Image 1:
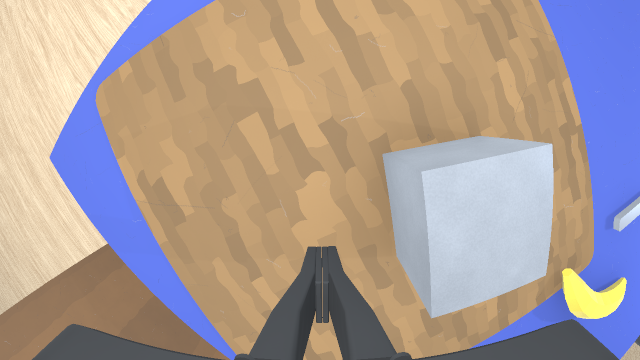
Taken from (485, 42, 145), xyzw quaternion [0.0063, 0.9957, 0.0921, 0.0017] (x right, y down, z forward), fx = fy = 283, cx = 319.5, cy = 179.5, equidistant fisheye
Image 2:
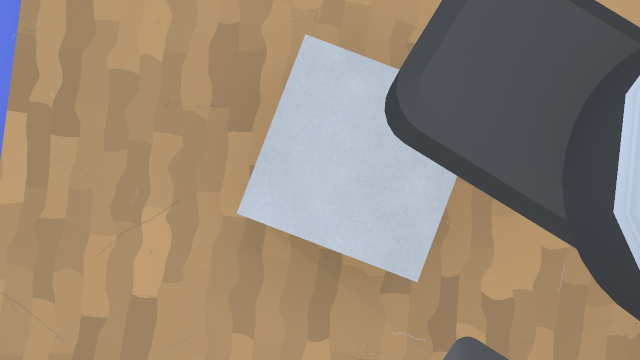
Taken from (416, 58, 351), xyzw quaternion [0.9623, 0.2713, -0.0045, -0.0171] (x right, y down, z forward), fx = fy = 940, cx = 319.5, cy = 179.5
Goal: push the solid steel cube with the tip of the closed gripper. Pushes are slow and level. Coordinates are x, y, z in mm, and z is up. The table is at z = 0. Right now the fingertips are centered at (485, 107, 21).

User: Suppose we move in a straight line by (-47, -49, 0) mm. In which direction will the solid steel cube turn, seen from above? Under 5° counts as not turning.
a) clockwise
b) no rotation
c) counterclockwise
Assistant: a
